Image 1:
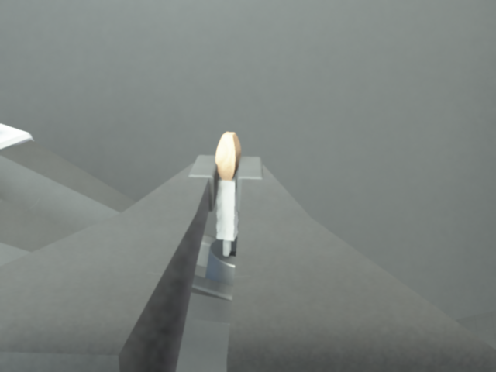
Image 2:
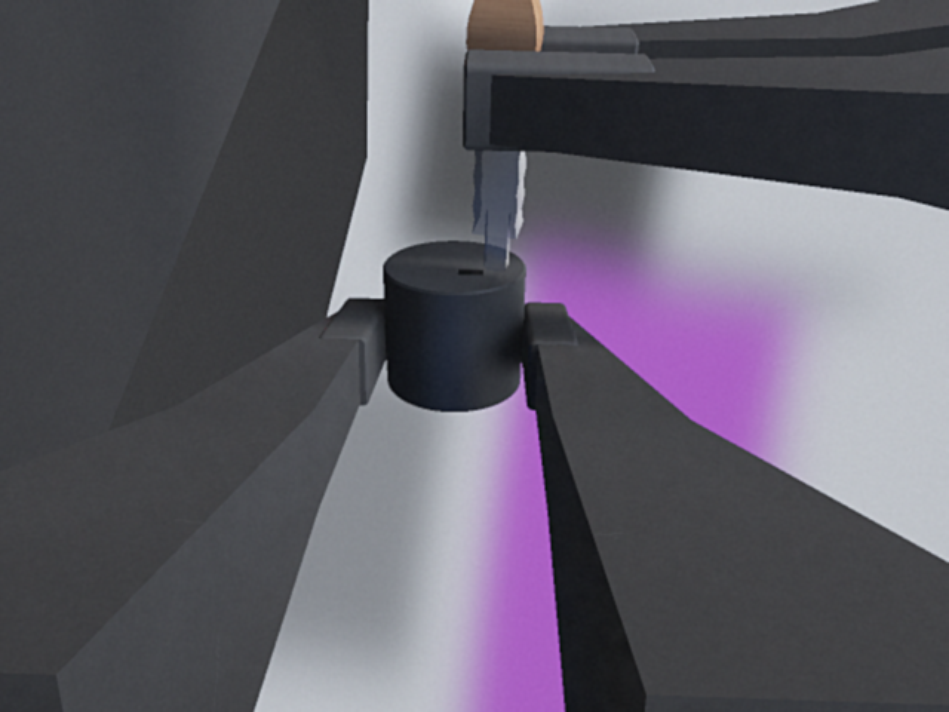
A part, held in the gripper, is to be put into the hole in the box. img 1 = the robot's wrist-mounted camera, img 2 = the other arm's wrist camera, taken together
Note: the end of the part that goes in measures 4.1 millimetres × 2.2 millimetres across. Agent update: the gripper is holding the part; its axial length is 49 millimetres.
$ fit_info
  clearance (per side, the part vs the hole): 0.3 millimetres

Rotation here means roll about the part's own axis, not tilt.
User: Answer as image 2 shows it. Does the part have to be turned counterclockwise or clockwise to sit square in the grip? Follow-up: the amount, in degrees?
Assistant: 10 deg counterclockwise
